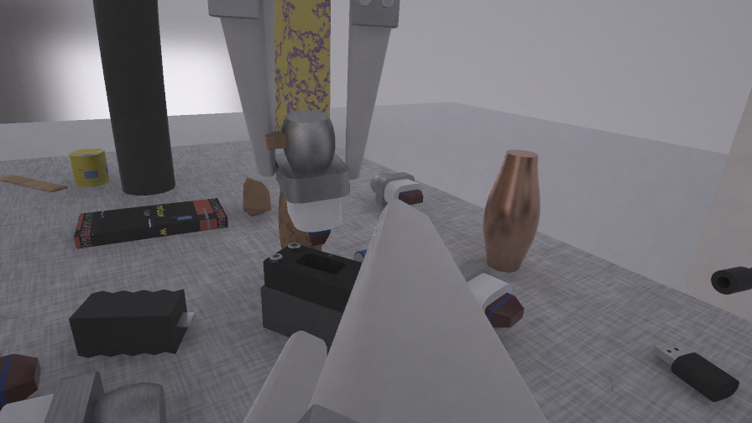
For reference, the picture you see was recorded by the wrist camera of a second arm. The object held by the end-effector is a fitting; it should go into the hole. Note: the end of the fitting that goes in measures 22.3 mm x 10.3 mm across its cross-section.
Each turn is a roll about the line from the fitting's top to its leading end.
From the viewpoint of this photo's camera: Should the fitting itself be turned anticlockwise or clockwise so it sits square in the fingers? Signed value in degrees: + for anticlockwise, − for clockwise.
-19

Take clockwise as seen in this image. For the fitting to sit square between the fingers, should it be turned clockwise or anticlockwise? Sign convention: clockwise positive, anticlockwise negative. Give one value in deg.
19
